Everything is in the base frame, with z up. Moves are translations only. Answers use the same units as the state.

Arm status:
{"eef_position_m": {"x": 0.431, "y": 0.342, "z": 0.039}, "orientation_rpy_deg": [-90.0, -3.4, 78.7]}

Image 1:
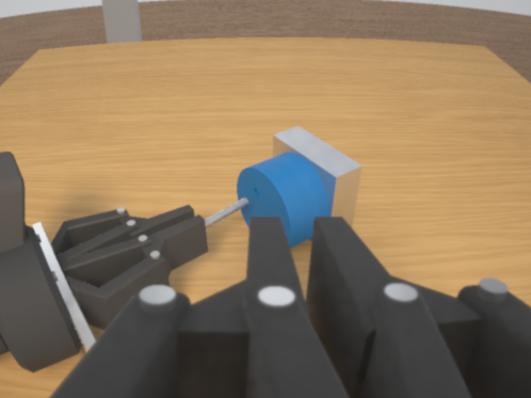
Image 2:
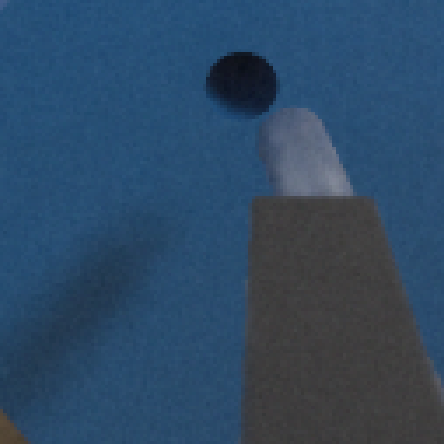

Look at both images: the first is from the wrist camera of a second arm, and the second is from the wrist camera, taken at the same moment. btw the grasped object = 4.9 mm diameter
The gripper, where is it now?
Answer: {"x": 0.431, "y": 0.342, "z": 0.039}
